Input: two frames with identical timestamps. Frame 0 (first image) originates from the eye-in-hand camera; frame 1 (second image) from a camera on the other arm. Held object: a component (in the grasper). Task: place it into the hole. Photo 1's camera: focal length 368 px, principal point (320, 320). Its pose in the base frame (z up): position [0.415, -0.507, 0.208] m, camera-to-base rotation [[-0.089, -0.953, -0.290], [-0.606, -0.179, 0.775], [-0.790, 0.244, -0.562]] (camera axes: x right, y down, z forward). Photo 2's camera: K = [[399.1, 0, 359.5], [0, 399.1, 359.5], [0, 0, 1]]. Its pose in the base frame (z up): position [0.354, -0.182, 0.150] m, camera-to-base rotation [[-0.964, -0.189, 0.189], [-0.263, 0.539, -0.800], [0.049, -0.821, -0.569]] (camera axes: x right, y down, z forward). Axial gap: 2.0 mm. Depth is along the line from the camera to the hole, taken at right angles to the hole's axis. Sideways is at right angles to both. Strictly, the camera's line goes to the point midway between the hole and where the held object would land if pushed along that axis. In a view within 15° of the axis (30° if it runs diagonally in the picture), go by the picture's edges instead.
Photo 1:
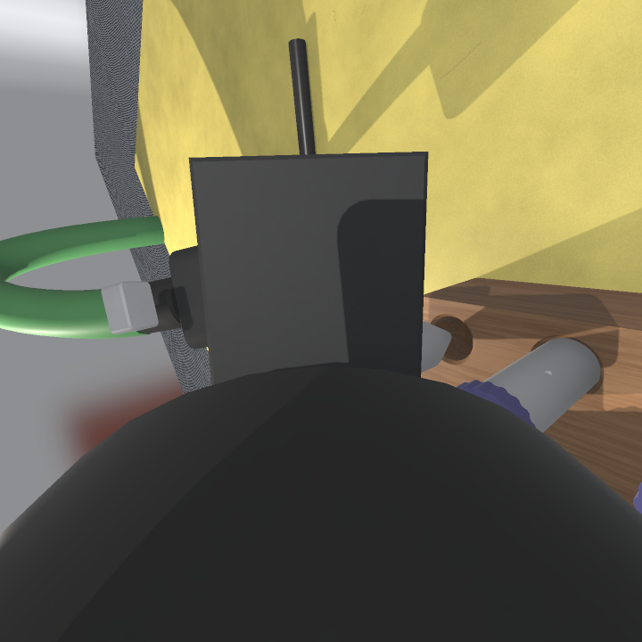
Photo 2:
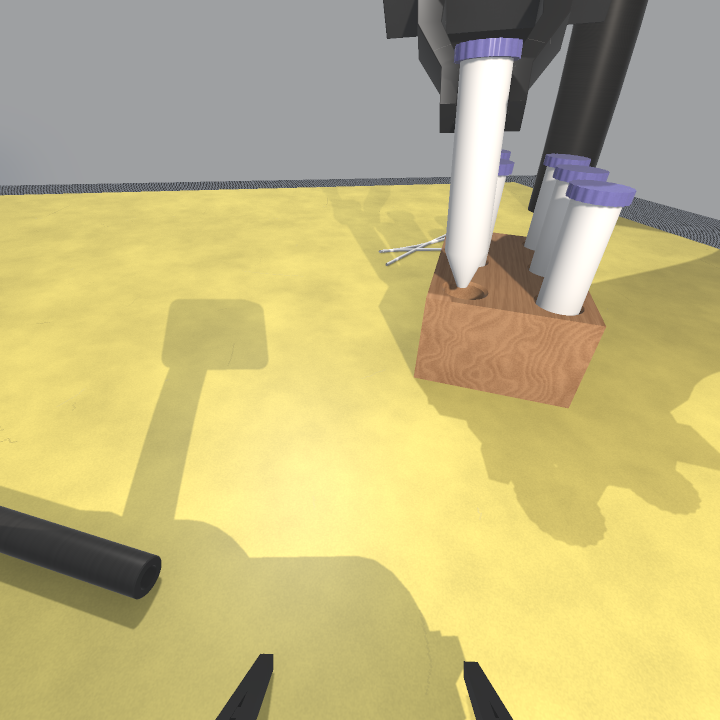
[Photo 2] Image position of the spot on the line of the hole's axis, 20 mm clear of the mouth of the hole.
(471, 256)

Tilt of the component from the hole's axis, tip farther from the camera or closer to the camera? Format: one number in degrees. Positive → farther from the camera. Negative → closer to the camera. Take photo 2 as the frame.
-3

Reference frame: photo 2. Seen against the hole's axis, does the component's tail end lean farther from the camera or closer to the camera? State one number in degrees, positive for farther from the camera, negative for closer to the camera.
3

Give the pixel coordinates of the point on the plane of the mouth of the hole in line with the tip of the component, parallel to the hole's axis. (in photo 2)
(461, 289)

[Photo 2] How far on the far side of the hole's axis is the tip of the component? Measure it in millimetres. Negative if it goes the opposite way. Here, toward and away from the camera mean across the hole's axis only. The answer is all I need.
-0.7

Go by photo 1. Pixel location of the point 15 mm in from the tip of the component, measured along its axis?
(429, 342)

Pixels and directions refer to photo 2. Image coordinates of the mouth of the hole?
(464, 289)

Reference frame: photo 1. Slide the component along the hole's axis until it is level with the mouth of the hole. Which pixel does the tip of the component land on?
(448, 335)

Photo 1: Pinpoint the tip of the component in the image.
(446, 336)

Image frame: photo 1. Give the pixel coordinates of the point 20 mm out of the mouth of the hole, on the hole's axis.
(424, 350)

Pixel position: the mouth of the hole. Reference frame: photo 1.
(449, 339)

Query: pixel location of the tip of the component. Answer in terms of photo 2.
(462, 286)

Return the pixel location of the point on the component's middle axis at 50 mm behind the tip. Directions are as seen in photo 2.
(472, 192)
